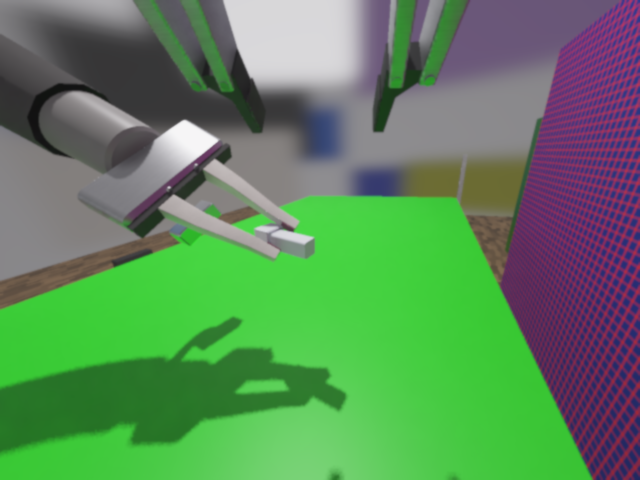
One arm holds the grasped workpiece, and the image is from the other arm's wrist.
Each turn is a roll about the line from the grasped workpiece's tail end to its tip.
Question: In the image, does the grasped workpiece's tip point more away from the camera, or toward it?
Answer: Toward
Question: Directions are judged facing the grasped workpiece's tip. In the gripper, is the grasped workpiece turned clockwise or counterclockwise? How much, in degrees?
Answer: Clockwise, 31°
